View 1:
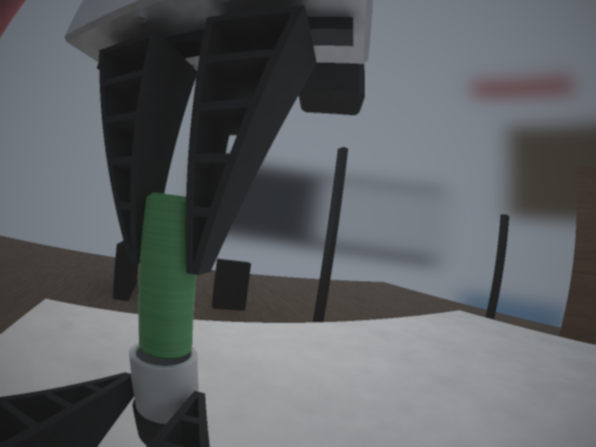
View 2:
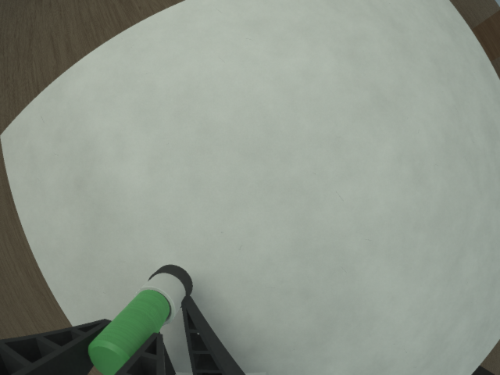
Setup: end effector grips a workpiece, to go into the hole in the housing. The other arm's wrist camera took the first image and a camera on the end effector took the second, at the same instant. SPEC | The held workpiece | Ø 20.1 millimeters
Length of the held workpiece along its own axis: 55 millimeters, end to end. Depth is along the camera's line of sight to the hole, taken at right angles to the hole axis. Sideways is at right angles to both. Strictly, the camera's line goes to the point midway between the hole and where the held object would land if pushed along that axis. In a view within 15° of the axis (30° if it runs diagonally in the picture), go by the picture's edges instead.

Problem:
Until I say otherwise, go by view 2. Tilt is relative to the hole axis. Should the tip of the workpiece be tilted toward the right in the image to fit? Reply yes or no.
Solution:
yes

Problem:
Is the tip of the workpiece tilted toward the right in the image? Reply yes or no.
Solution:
no

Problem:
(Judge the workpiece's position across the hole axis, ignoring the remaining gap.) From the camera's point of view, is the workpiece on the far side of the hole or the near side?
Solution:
The near side

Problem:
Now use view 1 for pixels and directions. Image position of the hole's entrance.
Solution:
(163, 351)

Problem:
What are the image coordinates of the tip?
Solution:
(165, 348)

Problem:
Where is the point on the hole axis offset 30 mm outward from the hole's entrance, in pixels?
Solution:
(162, 270)

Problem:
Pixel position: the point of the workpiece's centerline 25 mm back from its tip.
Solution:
(167, 283)

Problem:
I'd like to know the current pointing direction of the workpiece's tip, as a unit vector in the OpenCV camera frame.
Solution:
[-0.13, 0.99, -0.02]

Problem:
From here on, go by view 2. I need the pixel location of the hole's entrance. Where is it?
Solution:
(153, 307)

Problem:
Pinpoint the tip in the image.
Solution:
(153, 304)

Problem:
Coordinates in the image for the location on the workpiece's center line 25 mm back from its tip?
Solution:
(136, 326)

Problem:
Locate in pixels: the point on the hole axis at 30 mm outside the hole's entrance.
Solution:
(131, 334)

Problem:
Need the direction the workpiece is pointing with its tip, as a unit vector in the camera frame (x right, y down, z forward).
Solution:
[-0.05, 0.02, 1.00]

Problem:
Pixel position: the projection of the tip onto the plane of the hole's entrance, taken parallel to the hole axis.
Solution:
(153, 304)

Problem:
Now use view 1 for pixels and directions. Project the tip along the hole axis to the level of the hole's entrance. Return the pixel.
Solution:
(165, 350)

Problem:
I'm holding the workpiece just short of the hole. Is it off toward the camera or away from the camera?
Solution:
It's off away from the camera.

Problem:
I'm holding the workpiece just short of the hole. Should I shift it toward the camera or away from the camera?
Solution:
I should shift it toward the camera.
